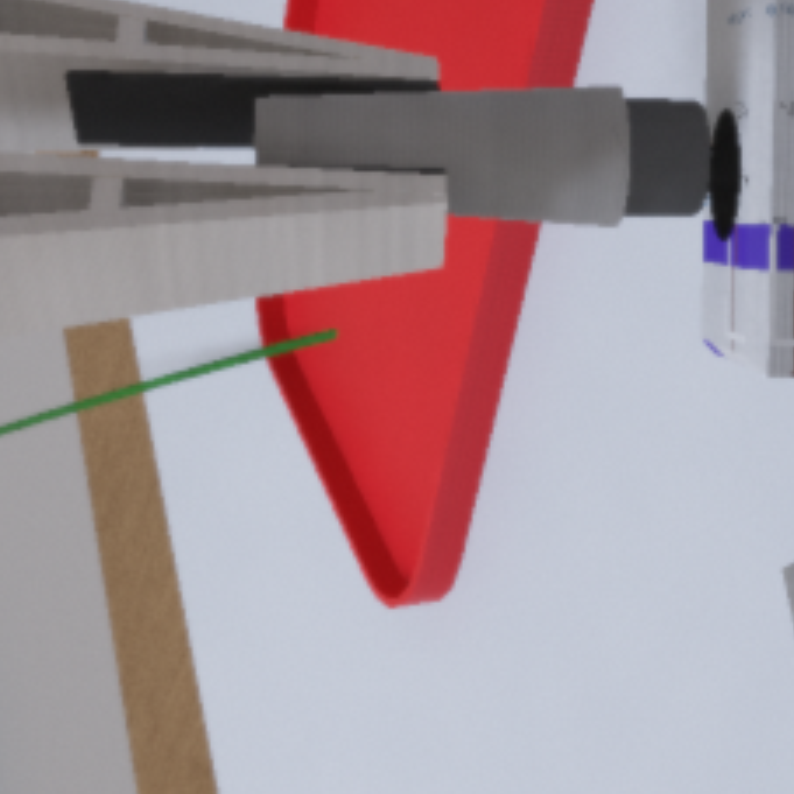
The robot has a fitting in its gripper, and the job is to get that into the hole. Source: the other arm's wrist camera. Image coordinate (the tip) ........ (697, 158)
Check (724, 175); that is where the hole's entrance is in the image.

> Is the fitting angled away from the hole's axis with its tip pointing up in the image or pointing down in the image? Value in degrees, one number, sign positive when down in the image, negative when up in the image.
0.0
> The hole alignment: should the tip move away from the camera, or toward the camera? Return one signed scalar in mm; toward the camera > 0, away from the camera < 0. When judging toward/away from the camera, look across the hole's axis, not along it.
-0.1
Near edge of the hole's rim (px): (741, 175)
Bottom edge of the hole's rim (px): (722, 241)
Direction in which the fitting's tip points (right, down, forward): [0.98, 0.00, 0.21]
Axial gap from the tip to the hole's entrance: 2.9 mm
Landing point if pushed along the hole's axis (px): (725, 159)
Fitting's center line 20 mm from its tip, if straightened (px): (501, 154)
